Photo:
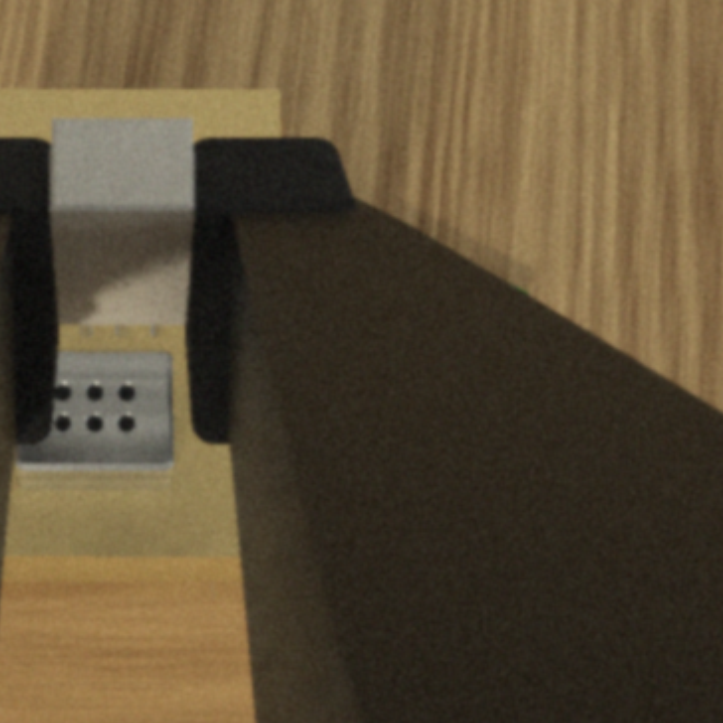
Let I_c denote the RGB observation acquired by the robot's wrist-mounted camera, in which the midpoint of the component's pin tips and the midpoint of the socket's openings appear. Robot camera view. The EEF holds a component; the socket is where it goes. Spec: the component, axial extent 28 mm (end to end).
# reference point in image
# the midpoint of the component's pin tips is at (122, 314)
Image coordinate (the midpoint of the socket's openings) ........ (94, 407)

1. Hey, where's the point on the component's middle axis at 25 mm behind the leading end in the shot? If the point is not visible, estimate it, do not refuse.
(122, 178)
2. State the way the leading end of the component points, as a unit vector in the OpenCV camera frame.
[0.00, 0.45, 0.89]
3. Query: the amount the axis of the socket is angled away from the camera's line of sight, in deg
17°
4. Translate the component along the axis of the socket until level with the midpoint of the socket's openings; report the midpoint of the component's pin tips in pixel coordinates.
(120, 394)
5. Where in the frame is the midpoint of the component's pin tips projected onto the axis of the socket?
(93, 328)
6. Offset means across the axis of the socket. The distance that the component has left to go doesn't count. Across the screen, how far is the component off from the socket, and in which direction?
2.1 mm to the right
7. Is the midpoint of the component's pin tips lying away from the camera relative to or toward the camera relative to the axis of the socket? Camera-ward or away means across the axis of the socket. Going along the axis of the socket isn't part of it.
away
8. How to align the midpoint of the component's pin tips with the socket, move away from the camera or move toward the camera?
toward
